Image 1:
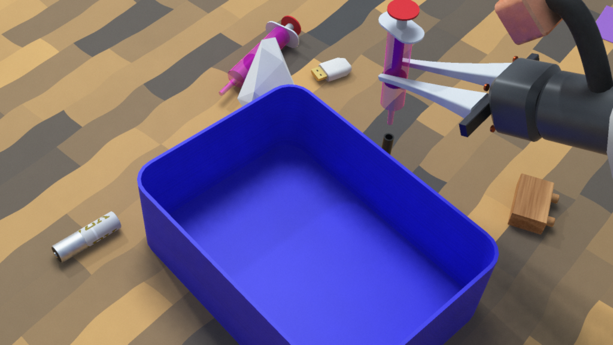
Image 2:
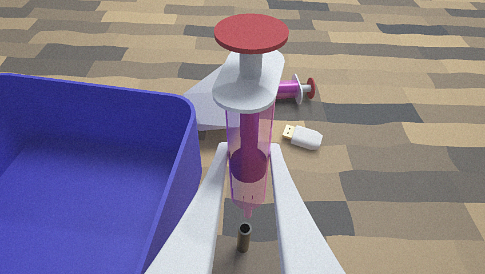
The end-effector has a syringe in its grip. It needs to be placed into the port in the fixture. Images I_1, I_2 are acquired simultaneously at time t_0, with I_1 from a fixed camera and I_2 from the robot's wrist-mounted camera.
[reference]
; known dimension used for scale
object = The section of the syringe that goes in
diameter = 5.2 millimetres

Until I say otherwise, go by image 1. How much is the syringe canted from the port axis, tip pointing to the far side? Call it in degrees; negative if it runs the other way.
1.3

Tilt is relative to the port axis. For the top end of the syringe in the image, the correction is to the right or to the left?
right

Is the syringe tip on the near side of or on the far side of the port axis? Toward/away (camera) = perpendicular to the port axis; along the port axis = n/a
Far side
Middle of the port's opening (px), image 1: (388, 136)
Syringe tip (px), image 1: (389, 123)
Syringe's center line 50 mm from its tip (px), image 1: (395, 76)
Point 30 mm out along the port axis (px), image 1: (394, 110)
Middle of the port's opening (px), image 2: (244, 228)
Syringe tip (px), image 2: (247, 215)
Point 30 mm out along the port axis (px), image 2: (247, 205)
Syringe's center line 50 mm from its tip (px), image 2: (248, 161)
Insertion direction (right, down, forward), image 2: [-0.05, 0.65, 0.76]
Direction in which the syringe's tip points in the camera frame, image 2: [-0.01, 0.68, 0.73]
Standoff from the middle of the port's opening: 14 mm
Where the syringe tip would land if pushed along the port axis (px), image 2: (246, 225)
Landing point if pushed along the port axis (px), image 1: (387, 135)

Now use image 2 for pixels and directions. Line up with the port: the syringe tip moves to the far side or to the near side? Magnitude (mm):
Near side, 2 mm

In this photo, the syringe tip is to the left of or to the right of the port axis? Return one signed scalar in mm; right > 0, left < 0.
1

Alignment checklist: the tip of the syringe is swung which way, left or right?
right

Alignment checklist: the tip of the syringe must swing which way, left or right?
left
